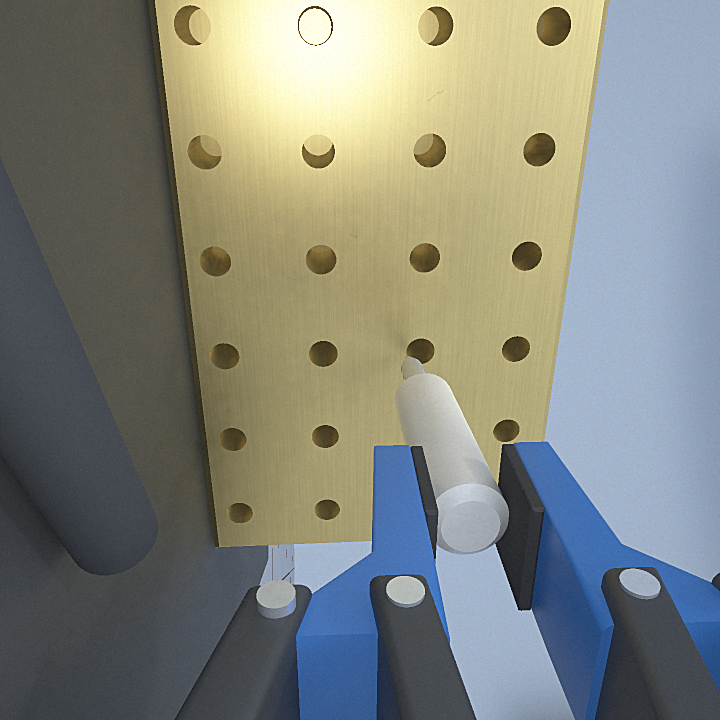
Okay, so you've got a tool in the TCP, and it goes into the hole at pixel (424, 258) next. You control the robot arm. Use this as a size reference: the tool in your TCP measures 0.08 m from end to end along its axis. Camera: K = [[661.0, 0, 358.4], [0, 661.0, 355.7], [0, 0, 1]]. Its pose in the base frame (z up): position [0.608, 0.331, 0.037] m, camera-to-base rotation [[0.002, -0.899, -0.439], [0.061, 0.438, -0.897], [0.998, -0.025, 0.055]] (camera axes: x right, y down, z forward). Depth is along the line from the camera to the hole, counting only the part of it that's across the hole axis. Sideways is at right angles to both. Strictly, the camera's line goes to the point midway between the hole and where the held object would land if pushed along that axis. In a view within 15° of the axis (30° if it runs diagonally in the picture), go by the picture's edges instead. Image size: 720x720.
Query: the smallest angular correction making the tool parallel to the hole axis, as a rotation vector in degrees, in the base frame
[0, 0, 6]
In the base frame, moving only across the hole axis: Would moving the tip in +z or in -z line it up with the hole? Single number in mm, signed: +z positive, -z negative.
3.9
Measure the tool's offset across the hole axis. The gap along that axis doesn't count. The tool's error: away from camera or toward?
Away from the camera.
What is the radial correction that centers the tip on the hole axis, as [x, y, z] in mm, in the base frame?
[27.8, 0.0, 3.9]
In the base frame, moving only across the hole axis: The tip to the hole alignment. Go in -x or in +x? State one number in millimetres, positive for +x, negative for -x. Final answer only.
27.8
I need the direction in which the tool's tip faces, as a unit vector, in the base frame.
[-0.10, -0.99, 0.00]
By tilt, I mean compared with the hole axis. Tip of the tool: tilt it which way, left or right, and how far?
2° to the right
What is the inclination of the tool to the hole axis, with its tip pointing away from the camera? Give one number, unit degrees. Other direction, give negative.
6
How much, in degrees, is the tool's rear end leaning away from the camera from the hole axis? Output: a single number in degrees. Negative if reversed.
-6
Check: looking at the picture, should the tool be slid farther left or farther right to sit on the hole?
Farther right
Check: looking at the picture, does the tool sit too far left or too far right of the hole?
Too far left
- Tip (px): [407, 356]
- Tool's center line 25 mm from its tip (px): [420, 392]
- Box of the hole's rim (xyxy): [409, 243, 439, 272]
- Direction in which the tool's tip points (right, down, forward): [-0.06, -0.34, 0.94]
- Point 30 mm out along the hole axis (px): [445, 299]
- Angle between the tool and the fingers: 4°
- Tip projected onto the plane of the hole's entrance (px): [406, 354]
